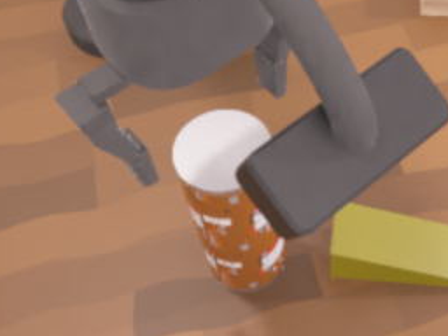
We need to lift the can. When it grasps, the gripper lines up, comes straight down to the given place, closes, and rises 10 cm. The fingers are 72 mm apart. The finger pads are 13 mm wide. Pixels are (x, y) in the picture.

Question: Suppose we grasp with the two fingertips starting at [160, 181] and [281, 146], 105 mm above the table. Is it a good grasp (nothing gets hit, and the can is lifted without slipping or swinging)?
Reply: Yes.
